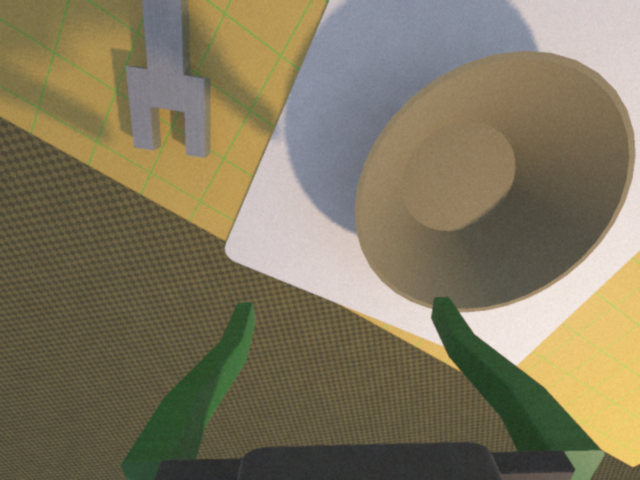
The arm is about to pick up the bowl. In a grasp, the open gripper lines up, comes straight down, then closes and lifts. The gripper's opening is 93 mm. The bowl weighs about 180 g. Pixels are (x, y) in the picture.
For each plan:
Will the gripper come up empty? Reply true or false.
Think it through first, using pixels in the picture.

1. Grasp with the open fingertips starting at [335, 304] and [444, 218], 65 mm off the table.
Way in: clear.
Between the pads: nothing. They close 8 mm short of it.
Answer: true
